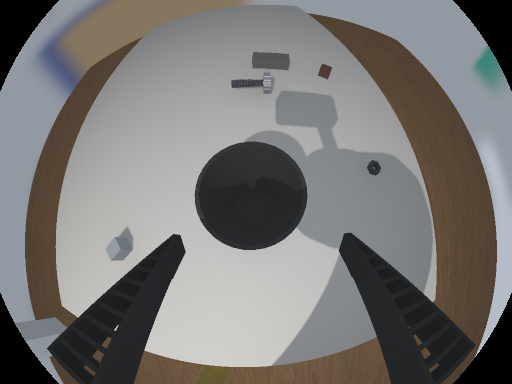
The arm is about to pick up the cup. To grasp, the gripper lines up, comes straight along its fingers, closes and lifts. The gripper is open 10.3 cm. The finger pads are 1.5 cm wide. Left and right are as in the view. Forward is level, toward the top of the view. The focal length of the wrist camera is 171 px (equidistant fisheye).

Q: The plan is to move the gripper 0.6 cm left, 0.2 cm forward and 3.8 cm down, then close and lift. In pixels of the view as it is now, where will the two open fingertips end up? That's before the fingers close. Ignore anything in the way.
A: (195, 241) and (315, 241)

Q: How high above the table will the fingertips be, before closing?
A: 6.0 cm

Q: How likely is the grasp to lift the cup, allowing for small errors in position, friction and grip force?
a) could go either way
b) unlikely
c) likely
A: b
